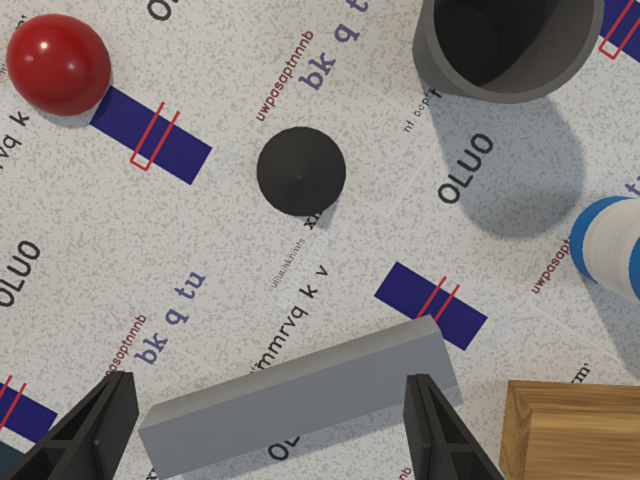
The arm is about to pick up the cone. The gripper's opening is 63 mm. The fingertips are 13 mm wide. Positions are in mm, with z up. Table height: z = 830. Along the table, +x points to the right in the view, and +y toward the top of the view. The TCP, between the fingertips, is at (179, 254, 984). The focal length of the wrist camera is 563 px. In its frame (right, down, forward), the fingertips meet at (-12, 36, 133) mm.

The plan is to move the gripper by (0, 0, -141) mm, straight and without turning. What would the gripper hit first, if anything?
Nothing

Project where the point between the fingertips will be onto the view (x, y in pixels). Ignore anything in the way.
(294, 264)

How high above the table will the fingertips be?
13 mm

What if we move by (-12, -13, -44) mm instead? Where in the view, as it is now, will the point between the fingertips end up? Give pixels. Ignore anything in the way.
(245, 372)

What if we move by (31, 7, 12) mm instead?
(410, 385)

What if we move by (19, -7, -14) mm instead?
(349, 394)

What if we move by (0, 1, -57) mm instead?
(284, 315)

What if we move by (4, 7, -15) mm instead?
(291, 345)

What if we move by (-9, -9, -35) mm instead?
(250, 369)
